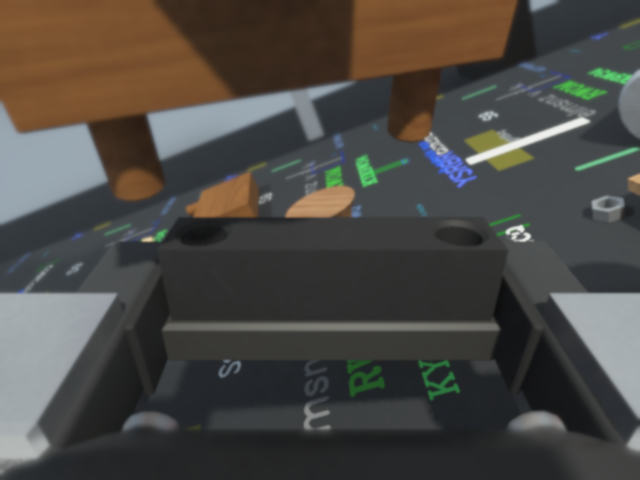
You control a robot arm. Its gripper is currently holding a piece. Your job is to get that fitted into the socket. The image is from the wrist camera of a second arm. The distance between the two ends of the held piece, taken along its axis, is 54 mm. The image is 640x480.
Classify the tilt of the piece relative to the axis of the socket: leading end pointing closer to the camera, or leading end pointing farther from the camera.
farther
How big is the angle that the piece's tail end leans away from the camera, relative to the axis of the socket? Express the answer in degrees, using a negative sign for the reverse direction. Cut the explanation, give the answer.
-12
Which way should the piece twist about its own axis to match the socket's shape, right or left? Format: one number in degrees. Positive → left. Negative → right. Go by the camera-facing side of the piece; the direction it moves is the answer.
+22
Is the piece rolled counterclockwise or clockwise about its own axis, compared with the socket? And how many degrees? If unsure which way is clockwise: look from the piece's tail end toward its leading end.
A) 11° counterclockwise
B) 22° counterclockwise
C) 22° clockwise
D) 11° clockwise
B
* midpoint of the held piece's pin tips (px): (286, 158)
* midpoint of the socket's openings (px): (331, 232)
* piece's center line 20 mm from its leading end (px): (278, 25)
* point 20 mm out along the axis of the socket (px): (333, 119)
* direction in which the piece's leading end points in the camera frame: [0.00, 0.76, 0.66]
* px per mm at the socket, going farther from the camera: 2.6
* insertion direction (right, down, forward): [0.00, 0.88, 0.48]
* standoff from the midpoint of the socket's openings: 13.7 mm
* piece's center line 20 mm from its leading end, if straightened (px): (281, 20)
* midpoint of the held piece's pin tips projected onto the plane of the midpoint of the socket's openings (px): (289, 232)
